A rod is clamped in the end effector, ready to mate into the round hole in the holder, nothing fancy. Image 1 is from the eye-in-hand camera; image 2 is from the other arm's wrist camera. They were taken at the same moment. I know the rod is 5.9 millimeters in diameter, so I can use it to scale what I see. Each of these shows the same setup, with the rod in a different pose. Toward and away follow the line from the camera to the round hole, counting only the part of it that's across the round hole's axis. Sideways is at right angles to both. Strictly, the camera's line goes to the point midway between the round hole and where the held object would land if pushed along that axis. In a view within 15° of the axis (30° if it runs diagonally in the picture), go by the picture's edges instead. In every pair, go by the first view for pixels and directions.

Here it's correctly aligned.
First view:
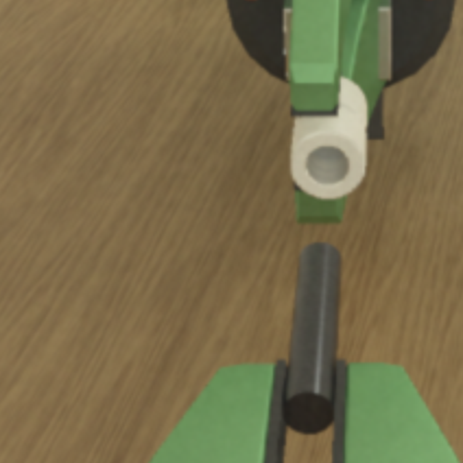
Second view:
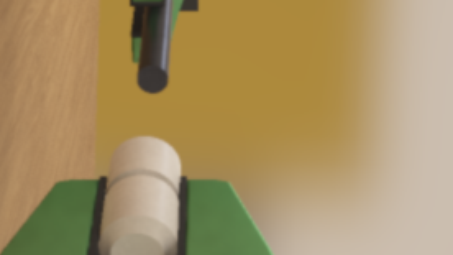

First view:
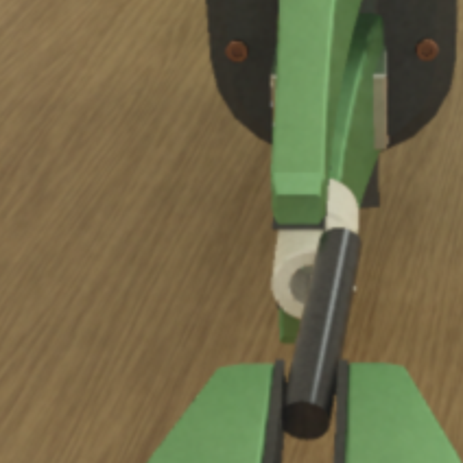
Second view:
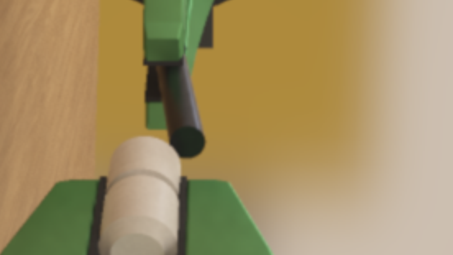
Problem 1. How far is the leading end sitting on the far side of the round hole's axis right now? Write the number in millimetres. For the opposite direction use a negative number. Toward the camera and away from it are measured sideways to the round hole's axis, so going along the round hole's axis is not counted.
-7
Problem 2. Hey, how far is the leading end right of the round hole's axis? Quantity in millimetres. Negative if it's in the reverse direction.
+3
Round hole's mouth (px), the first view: (313, 287)
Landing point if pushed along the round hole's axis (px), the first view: (340, 242)
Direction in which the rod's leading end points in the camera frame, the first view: [0.08, -0.60, 0.79]

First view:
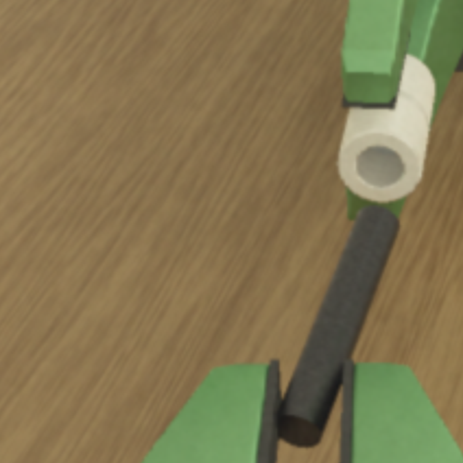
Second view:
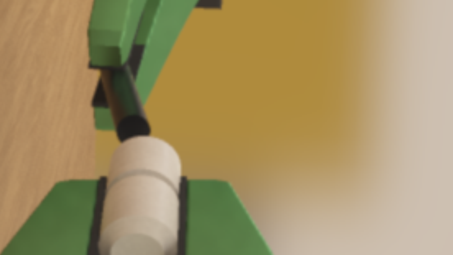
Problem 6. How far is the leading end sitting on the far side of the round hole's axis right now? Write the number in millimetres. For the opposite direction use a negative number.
+2
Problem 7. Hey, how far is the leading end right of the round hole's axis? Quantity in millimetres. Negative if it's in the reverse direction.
+1
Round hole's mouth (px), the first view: (379, 167)
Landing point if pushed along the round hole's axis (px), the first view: (385, 183)
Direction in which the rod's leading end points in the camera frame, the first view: [0.25, -0.72, 0.65]

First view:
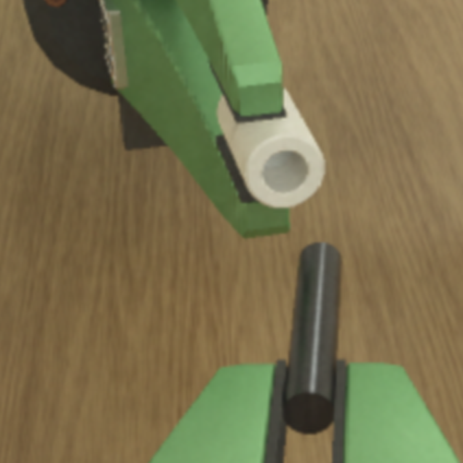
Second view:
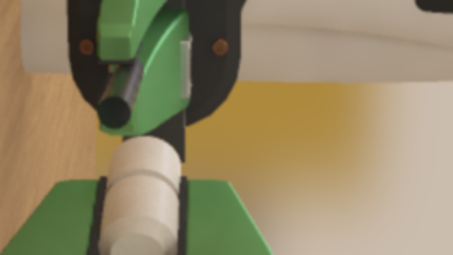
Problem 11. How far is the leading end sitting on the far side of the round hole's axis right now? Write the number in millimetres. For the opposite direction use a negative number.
+6
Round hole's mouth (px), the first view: (285, 172)
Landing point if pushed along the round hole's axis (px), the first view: (295, 210)
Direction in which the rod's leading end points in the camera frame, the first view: [-0.01, -0.52, 0.86]

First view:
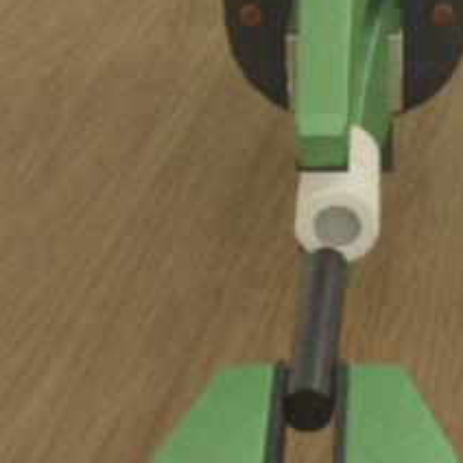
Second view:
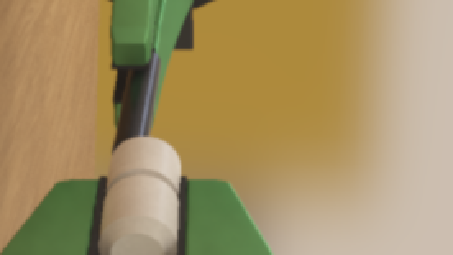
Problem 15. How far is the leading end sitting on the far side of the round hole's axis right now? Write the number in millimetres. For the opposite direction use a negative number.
+3
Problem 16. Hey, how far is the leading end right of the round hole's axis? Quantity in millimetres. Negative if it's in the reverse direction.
-1
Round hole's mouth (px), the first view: (336, 228)
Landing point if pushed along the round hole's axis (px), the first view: (327, 247)
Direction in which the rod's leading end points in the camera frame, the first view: [0.02, -0.49, 0.87]

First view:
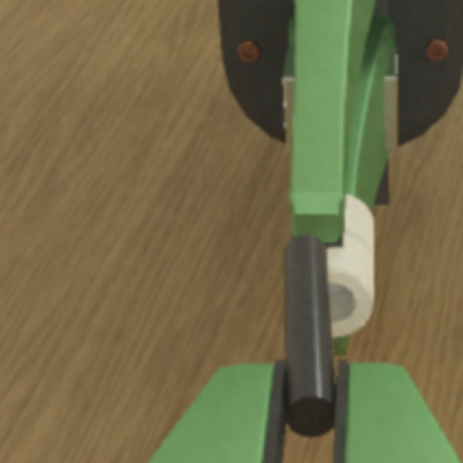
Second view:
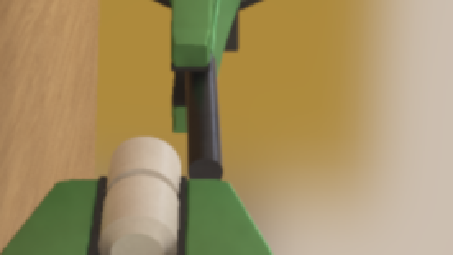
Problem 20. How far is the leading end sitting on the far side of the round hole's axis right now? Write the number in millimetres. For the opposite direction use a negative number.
-9
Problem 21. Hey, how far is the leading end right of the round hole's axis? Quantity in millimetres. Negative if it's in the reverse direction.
-4
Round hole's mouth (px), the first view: (331, 304)
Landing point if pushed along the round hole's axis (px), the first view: (306, 243)
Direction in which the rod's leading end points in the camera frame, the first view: [-0.08, -0.56, 0.83]
